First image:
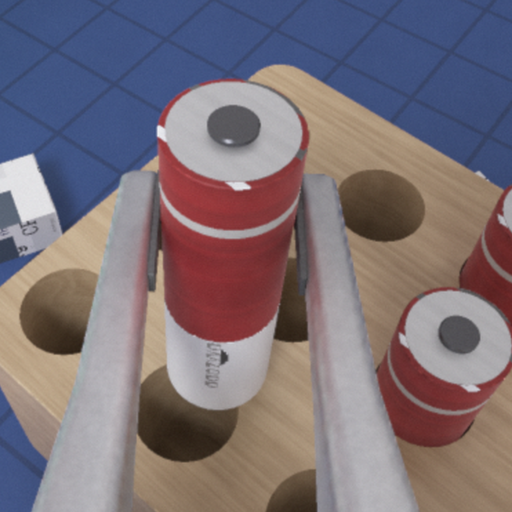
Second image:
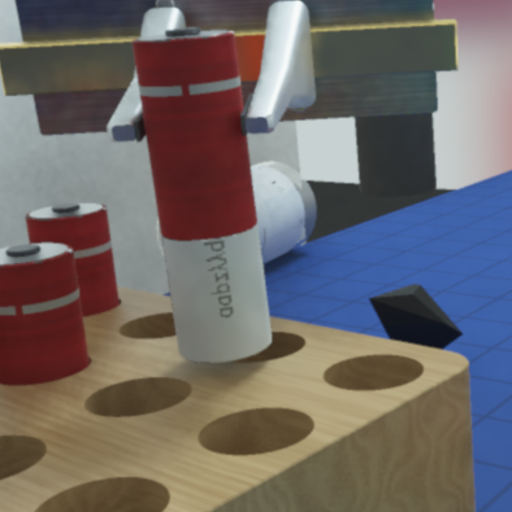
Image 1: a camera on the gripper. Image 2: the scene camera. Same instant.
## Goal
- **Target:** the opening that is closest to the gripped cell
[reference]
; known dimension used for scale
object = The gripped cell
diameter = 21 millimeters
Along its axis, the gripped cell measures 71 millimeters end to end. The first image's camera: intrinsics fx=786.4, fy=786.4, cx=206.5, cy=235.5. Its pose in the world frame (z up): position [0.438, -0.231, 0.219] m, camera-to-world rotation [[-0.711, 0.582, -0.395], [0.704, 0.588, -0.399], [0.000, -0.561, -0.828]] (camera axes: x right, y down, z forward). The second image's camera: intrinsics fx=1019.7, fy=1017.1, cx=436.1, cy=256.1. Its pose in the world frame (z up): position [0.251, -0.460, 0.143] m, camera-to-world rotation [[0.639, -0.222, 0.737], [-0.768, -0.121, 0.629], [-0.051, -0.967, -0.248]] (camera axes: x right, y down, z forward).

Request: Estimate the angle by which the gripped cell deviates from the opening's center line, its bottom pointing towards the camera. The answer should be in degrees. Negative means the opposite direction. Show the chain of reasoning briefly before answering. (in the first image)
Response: Bottom at (217, 363)
50 mm back along its center line: (227, 217)
If it were straight, that would be at (220, 227)
The difference has a component of 9.7 px further from the camera
At about 5.2 px/mm, that's 9.7 / 5.2 = 1.9 mm
Its top leans asin(1.9 / 50) = 2° that way, so its bottom points nearer to the camera
=> 2

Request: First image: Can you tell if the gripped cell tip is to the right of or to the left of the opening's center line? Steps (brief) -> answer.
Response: Bottom at (217, 363), opening at (185, 409)
Gap along the axis ≈ 3.6 mm
Pushed straight in, it lands at (217, 370)
Its miss has a component of 32.2 px to the right
Scale that way ≈ 4.76 px/mm
Offset = 32.2 / 4.76 = 6.8 mm
=> right

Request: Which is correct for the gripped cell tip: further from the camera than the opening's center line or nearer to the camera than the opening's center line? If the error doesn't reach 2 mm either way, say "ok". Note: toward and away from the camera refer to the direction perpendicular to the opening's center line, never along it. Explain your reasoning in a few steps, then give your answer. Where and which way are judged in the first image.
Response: The first image: bottom at (217, 363), opening at (185, 409)
The second image: bottom at (225, 346), opening at (259, 346)
Let g be the gap along the axis, d the offset away from the first image's camera, and s the offset to the right in the first image
s ≈ 6.8 mm
In the first image it looks 8.9 mm out along the axis: 0.37 g + 0.93 d - 0.05 s = 8.9
In the second image it looks 0.9 mm out along the axis: 0.95 g - 0.32 d + 0.03 s = 0.9
Solving: g = 3.6 mm, d = 8.5 mm
=> further

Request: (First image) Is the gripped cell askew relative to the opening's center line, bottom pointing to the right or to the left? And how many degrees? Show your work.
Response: Bottom at (217, 363)
50 mm back along its center line: (227, 217)
If it were straight, that would be at (220, 227)
The difference has a component of 6.9 px to the right
At about 6.35 px/mm, that's 6.9 / 6.35 = 1.1 mm
Its top leans asin(1.1 / 50) = 1° that way, so its bottom points to the left
=> 1 degree left
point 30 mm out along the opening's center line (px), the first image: (181, 344)
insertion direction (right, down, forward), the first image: [0.00, 0.56, 0.83]
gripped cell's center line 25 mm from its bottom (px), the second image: (211, 241)
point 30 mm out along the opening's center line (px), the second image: (247, 223)
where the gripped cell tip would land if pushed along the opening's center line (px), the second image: (227, 361)

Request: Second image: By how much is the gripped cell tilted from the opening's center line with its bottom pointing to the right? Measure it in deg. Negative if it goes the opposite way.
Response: 1

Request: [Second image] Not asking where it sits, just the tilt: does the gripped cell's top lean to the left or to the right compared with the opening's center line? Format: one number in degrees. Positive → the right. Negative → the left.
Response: -1

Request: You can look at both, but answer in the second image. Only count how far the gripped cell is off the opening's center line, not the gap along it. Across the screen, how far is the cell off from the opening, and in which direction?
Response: 7.6 mm to the left

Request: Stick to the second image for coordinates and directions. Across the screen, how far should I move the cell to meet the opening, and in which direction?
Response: 7.6 mm to the right
